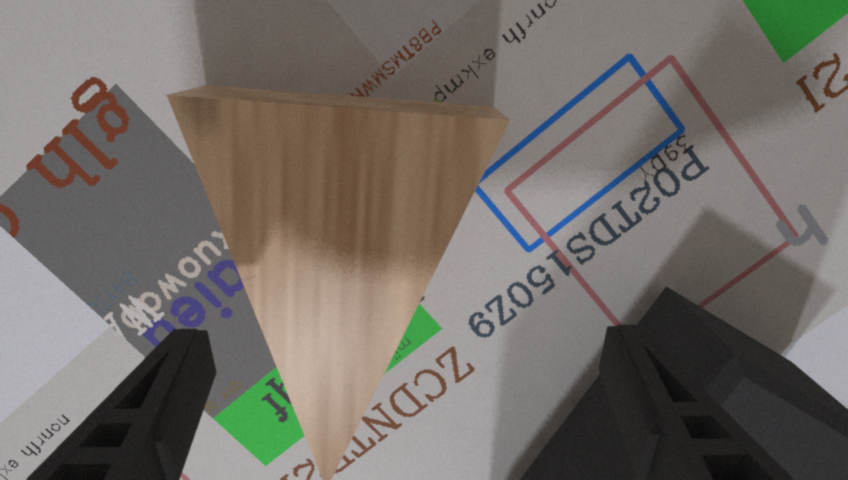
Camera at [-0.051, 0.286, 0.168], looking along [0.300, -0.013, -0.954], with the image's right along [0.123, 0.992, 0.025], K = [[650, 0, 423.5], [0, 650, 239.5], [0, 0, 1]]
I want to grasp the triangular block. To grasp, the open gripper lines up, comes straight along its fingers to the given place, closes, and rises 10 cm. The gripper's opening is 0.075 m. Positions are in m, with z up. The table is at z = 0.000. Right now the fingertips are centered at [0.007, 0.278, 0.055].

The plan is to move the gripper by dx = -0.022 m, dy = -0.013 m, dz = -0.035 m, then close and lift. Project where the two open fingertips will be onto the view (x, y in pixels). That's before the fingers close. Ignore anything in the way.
[181, 203] and [501, 202]

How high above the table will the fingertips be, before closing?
0.019 m

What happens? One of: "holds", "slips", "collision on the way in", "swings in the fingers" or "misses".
holds

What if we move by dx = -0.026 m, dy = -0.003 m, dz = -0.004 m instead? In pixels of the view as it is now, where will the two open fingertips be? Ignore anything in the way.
[175, 218] and [576, 215]
